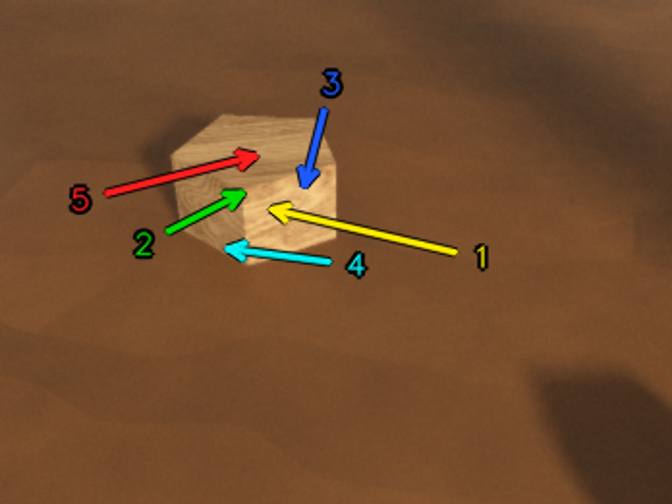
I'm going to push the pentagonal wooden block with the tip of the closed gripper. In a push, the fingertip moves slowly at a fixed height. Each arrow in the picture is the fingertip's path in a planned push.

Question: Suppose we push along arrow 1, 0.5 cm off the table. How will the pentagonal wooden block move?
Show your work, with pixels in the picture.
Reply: The push goes from [454, 252] to [272, 209].
In the picture, it goes mostly left.
The center of mass is at [260, 184]. Projected to the push's height, it's at [261, 206].
The push's line passes through the center of mass.
Pushing left, through the center of mass, slides it with almost no turn.
Answer: It slides along with almost no turn.
